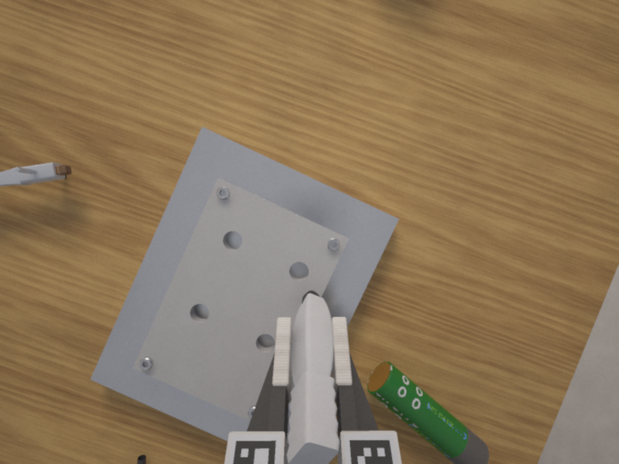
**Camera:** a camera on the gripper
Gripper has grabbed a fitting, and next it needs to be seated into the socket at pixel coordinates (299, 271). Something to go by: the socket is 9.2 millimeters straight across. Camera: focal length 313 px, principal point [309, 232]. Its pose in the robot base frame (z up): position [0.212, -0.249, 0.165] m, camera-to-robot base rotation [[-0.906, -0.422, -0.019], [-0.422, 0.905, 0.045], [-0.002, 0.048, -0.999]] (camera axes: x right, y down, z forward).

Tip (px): [311, 294]
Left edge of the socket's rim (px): [289, 271]
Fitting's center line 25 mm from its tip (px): [311, 334]
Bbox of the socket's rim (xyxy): [289, 261, 308, 280]
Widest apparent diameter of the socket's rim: 19 px
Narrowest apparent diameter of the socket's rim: 19 px
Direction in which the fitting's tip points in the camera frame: [0.00, -0.46, 0.89]
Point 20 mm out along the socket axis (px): [297, 279]
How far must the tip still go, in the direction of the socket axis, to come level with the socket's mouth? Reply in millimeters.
Unclear when looking along the axis: probably 0 to 14 mm. A side view would help.
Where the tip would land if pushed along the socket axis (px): [311, 293]
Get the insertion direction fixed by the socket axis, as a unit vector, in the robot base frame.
[0.00, 0.00, -1.00]
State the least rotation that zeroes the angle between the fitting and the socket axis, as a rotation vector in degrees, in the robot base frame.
[22, 10, 0]
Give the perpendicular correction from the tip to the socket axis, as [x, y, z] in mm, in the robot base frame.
[9.9, -7.3, 0.0]
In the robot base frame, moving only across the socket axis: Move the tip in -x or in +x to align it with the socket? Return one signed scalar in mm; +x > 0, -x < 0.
9.9
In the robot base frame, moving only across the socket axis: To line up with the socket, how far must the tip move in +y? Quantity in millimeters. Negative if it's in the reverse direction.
-7.3
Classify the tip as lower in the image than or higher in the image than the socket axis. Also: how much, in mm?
10.8 mm lower
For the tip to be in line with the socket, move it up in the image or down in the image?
Up
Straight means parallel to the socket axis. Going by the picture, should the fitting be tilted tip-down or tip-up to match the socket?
tip-down
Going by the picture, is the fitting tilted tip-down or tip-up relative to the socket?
tip-up
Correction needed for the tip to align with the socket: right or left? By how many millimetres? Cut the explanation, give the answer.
5.9 mm left
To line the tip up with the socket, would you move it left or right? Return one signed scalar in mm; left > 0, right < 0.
5.9
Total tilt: 25°
